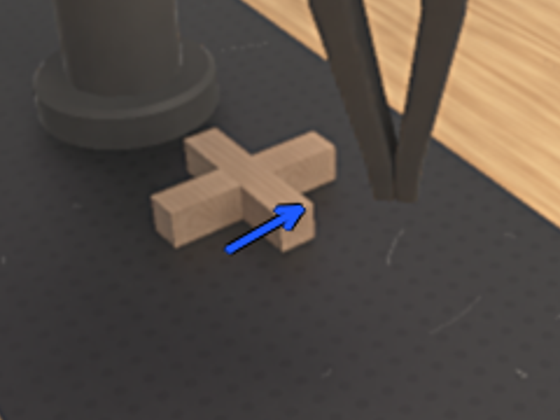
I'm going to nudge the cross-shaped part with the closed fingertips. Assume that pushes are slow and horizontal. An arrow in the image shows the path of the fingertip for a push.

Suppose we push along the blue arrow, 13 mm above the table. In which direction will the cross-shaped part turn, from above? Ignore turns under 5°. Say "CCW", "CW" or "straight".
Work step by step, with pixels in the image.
The push goes from (229, 249) to (299, 209).
In the image, it goes mostly right.
The center of mass is at (247, 186). Projected to the push's height, it's at (246, 179).
The push's line passes below the center of mass.
Pushing right, below the center of mass, turns it counterclockwise.
Answer: CCW
